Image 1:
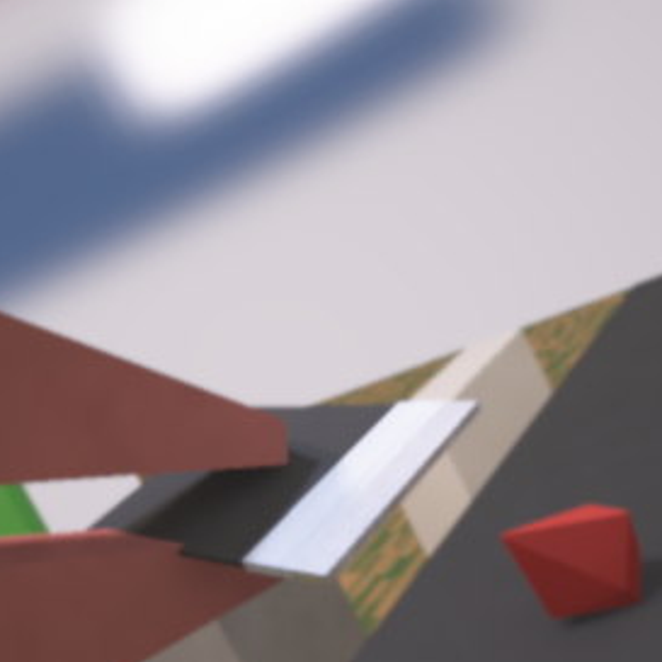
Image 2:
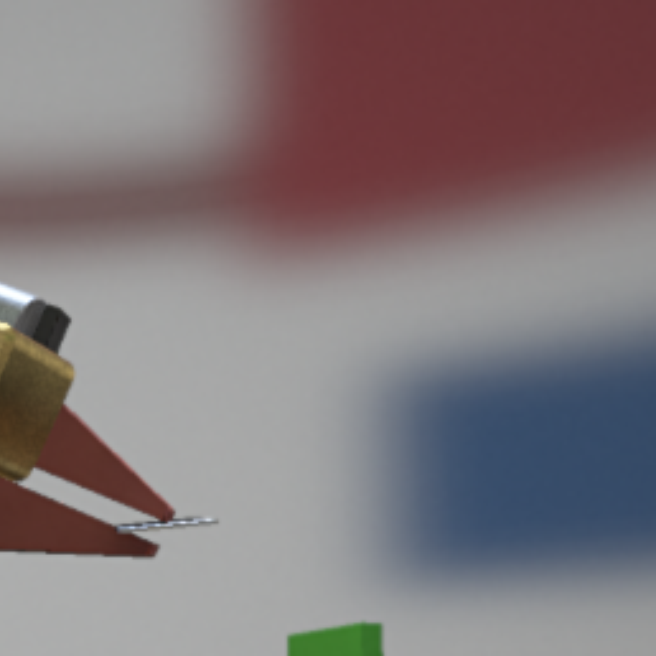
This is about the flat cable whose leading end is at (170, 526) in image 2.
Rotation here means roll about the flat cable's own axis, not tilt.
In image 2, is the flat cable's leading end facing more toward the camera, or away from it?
toward

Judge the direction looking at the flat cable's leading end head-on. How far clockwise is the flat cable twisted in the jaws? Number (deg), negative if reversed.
-29
